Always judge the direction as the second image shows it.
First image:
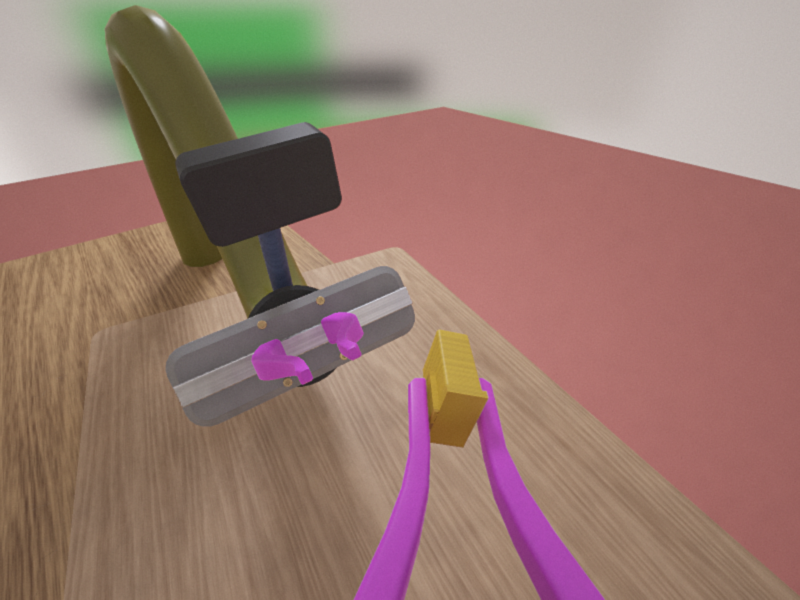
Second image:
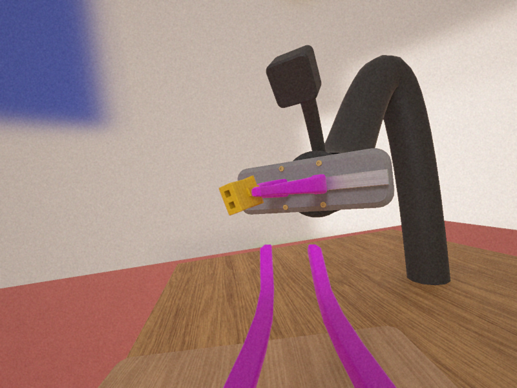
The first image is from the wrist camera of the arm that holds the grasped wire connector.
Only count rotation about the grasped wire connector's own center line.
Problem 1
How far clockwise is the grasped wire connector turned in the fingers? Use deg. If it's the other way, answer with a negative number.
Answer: -14

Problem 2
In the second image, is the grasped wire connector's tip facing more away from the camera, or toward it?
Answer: toward
